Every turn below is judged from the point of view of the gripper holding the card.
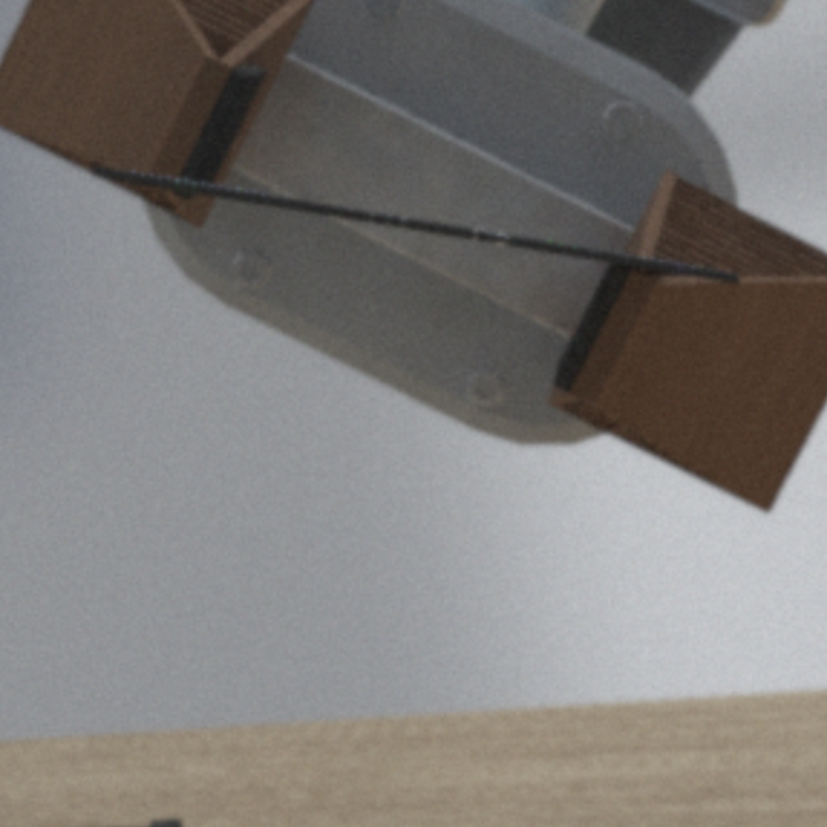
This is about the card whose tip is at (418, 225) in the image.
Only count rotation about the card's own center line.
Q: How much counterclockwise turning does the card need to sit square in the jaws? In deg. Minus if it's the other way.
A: +17
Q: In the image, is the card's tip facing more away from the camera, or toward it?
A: Toward
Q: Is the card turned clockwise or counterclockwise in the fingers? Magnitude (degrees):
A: 17° clockwise
